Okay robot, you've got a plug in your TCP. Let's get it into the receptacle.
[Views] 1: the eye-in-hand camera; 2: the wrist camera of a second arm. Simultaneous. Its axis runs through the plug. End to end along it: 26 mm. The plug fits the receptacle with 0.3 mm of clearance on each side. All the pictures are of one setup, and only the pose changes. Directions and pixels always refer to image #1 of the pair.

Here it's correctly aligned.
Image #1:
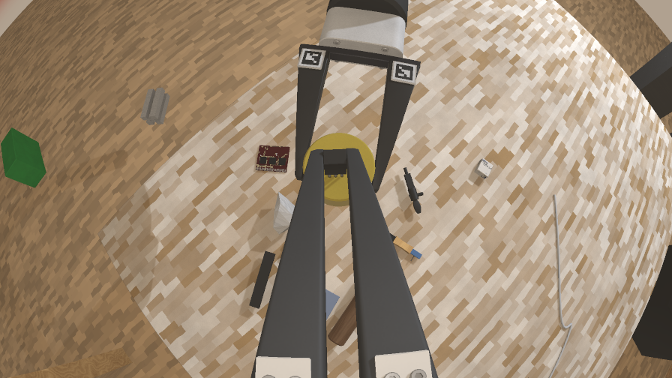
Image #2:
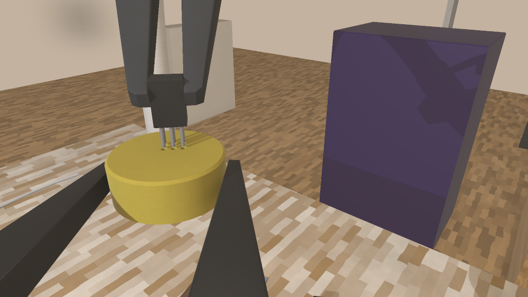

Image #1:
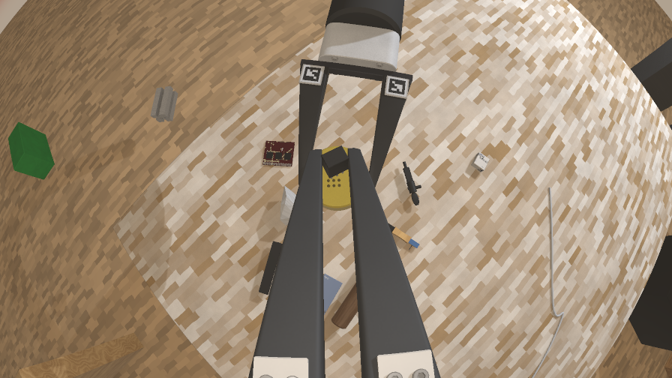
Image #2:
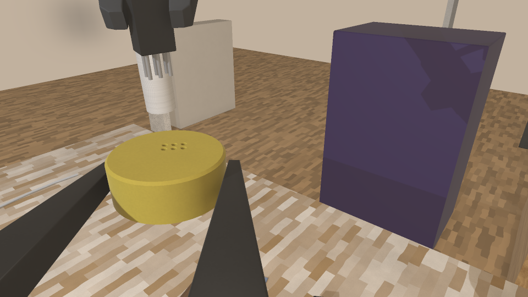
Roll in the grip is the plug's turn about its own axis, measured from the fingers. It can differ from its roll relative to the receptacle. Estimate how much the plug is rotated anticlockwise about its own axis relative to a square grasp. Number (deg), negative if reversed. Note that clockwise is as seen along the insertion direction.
+25

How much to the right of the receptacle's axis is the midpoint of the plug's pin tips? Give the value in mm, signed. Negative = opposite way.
+2.2

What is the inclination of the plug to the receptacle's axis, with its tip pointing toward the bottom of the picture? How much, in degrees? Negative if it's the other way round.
+4

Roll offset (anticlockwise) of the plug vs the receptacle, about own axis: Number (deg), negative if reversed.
+25

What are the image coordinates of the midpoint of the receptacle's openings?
(333, 183)
